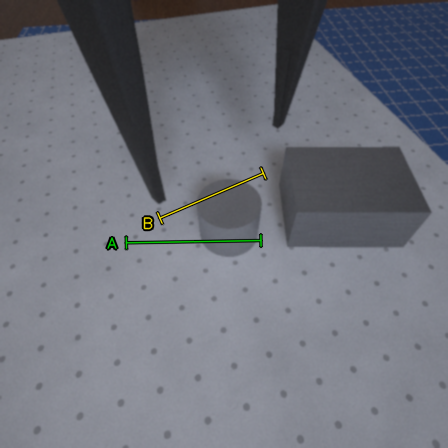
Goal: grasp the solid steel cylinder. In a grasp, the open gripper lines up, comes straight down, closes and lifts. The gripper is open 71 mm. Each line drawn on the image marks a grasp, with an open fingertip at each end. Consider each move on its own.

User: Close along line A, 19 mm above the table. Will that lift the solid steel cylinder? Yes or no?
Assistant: No

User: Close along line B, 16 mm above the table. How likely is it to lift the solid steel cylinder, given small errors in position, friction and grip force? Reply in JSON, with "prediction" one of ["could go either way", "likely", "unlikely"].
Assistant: {"prediction": "unlikely"}
